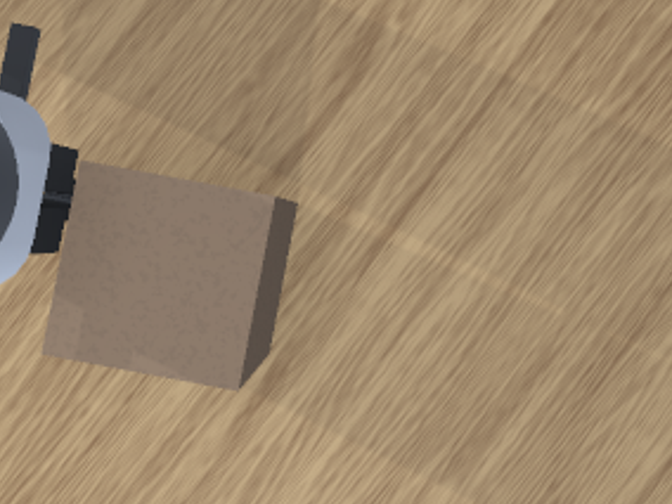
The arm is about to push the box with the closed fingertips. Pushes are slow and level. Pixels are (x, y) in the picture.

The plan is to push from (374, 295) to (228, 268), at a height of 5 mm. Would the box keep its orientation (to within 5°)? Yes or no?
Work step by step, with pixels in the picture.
In the picture, it goes mostly left.
The center of mass is at (186, 268). Projected to the push's height, it's at (205, 264).
The push's line passes through the center of mass.
Pushing left, through the center of mass, slides it with almost no turn.
Answer: Yes
